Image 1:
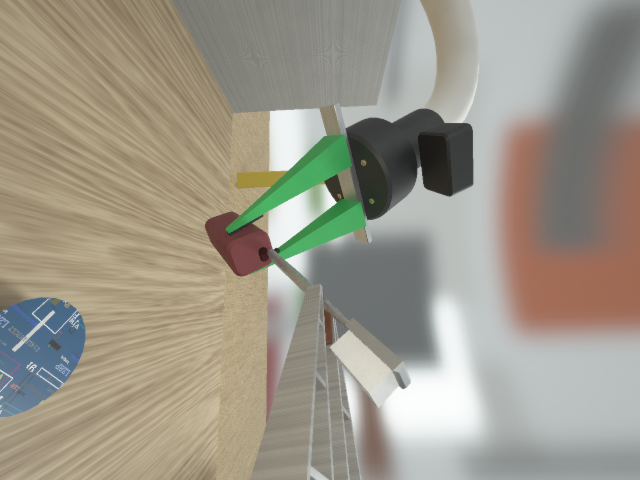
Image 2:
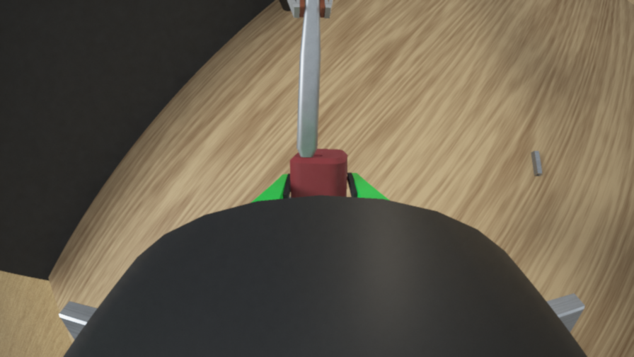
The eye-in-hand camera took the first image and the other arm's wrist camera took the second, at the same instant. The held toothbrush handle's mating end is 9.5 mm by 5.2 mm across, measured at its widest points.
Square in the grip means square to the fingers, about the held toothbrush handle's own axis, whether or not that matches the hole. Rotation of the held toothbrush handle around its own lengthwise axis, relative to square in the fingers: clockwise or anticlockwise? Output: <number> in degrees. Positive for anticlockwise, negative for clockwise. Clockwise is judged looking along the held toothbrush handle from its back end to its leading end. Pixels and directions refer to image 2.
0.1
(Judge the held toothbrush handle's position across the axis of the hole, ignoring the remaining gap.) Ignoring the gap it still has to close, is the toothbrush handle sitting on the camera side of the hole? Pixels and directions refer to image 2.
Yes
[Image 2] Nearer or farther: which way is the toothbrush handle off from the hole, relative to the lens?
Nearer
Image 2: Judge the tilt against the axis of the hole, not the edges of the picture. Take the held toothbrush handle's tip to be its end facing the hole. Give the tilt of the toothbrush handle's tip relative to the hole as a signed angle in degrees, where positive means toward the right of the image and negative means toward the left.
-2.4°
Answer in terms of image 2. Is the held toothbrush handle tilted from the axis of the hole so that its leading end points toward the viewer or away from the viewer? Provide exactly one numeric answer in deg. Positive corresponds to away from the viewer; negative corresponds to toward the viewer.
-3.0
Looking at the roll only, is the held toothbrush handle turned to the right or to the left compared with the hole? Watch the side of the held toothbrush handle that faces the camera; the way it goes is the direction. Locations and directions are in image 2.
right
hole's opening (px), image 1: [263, 254]
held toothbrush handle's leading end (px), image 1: [270, 253]
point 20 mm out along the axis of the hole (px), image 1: [276, 265]
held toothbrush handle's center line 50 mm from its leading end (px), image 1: [303, 283]
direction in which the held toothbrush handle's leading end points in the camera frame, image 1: [-0.51, -0.26, 0.82]
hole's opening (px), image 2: [311, 155]
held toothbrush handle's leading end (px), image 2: [306, 156]
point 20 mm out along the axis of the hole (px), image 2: [311, 112]
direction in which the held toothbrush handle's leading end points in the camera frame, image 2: [-0.04, 0.98, 0.21]
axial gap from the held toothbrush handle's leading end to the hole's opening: 0.3 mm
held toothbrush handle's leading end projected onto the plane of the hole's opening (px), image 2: [306, 157]
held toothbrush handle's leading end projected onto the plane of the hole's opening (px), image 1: [270, 253]
